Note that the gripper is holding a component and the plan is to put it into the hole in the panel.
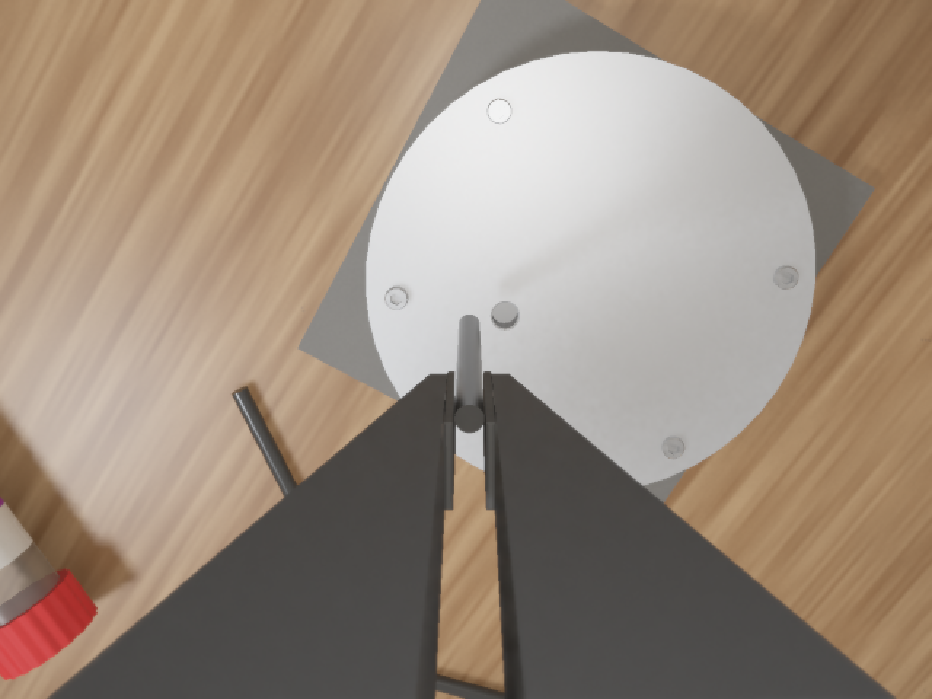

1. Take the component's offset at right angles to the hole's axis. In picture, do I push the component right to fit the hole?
Yes
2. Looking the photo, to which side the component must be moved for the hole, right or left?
Right
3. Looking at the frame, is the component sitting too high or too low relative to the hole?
Too high
